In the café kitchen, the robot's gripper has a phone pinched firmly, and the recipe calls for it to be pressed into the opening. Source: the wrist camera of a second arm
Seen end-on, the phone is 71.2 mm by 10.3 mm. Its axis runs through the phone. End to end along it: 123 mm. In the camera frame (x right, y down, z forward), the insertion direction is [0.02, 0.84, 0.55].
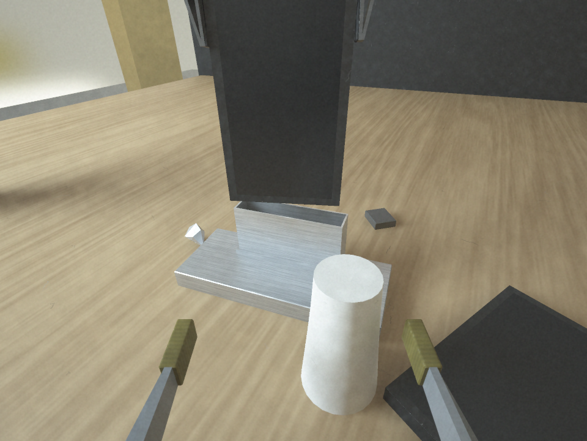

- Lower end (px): (284, 199)
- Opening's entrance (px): (289, 210)
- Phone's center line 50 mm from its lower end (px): (283, 123)
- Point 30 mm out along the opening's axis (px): (288, 171)
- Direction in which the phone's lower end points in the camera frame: [0.01, 0.83, 0.56]
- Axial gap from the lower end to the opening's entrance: 12.5 mm
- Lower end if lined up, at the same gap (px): (289, 195)
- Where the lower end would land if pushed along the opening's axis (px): (285, 215)
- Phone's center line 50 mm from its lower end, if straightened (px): (281, 123)
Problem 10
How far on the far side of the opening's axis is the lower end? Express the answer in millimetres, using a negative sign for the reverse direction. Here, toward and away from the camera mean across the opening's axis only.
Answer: -5.9
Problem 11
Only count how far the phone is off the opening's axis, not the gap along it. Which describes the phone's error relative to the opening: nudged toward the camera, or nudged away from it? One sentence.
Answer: It's nudged toward the camera.
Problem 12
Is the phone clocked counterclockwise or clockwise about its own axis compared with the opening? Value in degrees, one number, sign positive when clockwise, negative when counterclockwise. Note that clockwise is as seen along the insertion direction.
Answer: -14
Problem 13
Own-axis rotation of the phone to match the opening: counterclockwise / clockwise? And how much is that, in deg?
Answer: Clockwise, 14 degrees
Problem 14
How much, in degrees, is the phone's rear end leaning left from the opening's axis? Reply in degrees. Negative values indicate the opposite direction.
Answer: -1
